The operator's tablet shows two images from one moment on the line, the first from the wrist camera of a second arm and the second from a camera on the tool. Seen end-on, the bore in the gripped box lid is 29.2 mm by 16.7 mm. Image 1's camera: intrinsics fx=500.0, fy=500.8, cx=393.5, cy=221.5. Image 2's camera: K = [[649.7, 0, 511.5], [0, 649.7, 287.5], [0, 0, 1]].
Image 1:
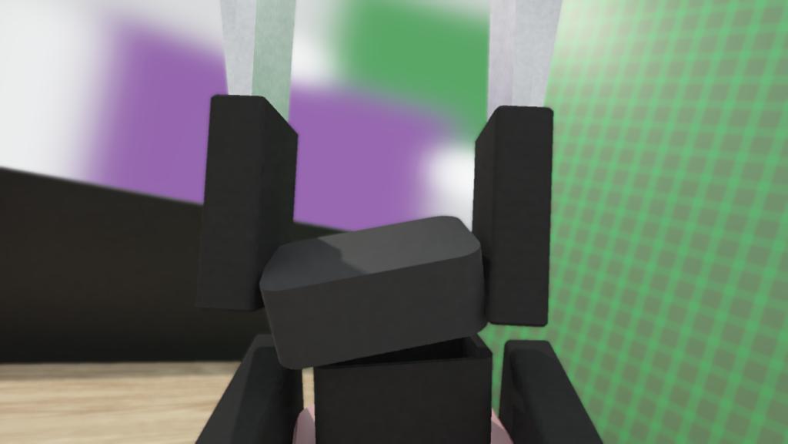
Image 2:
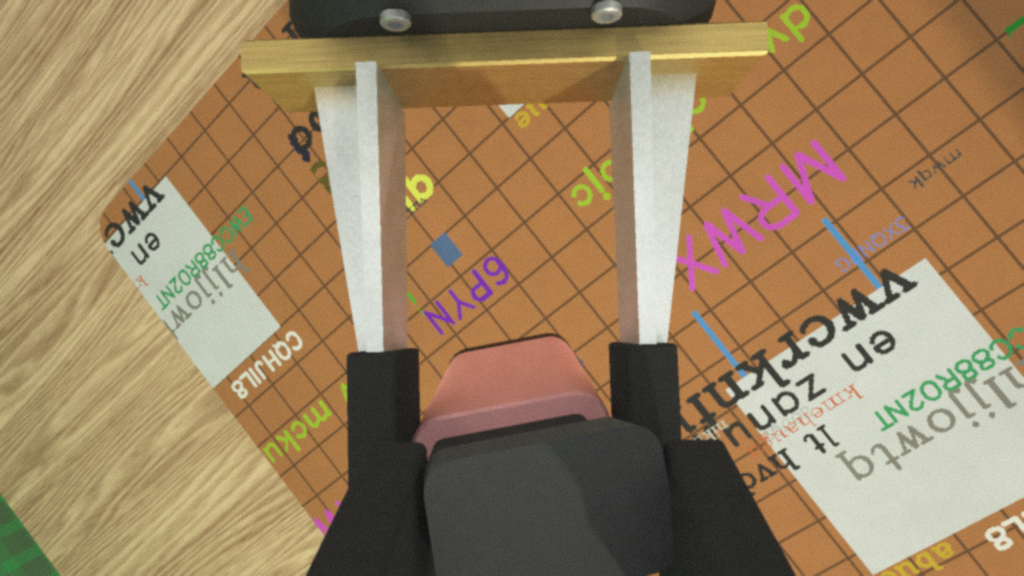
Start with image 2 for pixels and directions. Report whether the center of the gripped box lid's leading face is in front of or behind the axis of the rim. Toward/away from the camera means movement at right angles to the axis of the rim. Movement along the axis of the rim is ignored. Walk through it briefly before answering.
Image 2: leading end at [537, 497], rim at [517, 502]
Image 1: leading end at [381, 320], rim at [399, 343]
Let g be the gap along the axis, d the offset away from image 2's camera, and s the offset to the right in image 2
s ≈ 3.0 mm
In image 2 it looks -0.7 mm out along the axis: 0.38 g + 0.93 d - 0.03 s = -0.7
In image 1 it looks 3.6 mm out along the axis: 0.92 g + 0.38 d - 0.01 s = 3.6
Solving: g = 5.1 mm, d = -2.7 mm
So: In front
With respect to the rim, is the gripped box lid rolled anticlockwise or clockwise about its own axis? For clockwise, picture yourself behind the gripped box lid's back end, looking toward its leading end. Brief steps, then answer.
Across its leading end, its midline runs from [429, 519] to [638, 475]
Matched to the rim, that would run from [430, 523] to [638, 472]
So it's rolled about 2° clockwise
So: Clockwise
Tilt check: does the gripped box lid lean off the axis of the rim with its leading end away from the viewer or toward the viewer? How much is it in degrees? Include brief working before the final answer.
Leading end at [537, 497]
10 mm back along its center line: [550, 513]
If it were straight, that would be at [540, 526]
The difference has a component of 11.8 px toward the viewer
At about 7.35 px/mm, that's 11.8 / 7.35 = 1.6 mm
Its back end leans asin(1.6 / 10) = 9° that way, so its leading end points away from the viewer
So: Away, 9°
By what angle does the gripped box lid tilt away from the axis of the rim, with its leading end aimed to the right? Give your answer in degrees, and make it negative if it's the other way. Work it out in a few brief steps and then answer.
Leading end at [537, 497]
10 mm back along its center line: [550, 513]
If it were straight, that would be at [540, 526]
The difference has a component of 11.0 px to the right
At about 7.54 px/mm, that's 11.0 / 7.54 = 1.5 mm
Its back end leans asin(1.5 / 10) = 9° that way, so its leading end points to the left
So: -9
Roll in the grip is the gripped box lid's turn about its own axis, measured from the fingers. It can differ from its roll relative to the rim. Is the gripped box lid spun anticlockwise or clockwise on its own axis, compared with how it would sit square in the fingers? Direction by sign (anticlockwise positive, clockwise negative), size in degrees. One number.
9
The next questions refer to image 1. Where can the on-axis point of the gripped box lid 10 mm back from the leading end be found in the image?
[371, 264]
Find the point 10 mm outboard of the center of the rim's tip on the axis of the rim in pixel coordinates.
[399, 285]
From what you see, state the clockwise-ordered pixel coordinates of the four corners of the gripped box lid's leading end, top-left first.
[288, 311], [462, 278], [495, 332], [276, 375]
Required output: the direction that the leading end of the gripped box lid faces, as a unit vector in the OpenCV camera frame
[0.15, 0.94, 0.31]
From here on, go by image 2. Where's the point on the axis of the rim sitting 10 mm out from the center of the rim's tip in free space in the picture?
[518, 531]
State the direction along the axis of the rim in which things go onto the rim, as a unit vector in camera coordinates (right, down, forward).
[0.00, -0.06, 1.00]
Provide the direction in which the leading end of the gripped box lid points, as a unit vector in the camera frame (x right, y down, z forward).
[-0.14, 0.11, 0.98]
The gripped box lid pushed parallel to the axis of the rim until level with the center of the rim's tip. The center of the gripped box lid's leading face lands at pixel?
[535, 484]
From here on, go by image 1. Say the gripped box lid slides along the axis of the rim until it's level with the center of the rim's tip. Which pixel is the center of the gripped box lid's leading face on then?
[381, 350]
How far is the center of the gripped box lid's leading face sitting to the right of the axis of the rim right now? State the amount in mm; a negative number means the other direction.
-2.9
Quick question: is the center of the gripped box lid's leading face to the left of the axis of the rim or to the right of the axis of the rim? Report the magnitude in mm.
Left, 2.9 mm
